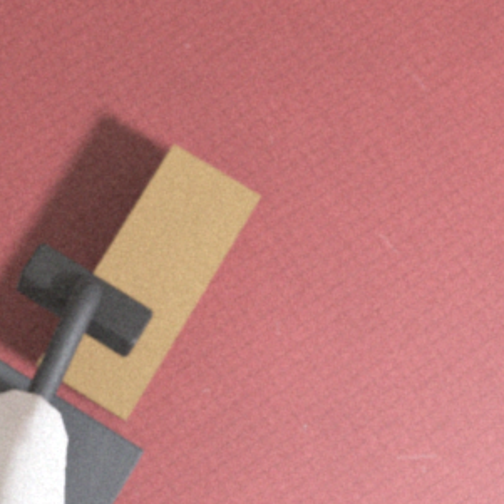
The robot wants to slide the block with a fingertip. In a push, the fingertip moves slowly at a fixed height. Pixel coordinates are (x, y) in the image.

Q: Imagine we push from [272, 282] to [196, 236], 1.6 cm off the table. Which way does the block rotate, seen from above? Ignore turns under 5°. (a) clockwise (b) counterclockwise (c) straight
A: b
